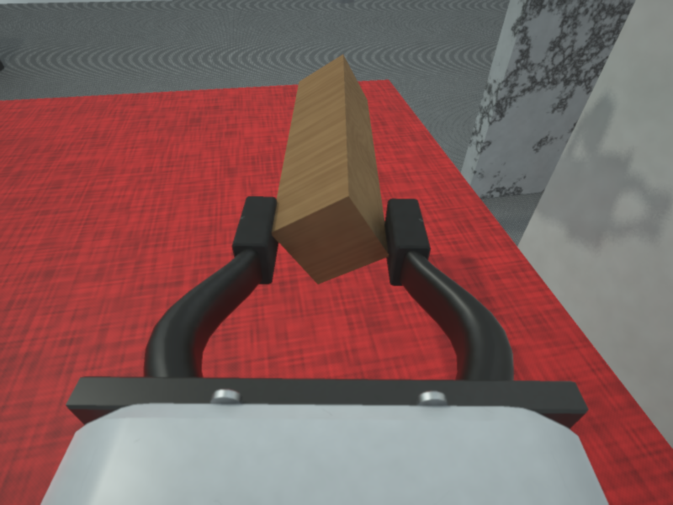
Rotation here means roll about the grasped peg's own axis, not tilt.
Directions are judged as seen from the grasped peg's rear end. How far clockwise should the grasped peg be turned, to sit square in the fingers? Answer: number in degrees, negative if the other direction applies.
+31
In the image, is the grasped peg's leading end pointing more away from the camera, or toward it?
Away
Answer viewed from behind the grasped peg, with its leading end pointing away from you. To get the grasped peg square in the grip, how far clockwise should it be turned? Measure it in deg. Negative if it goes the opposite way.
+31
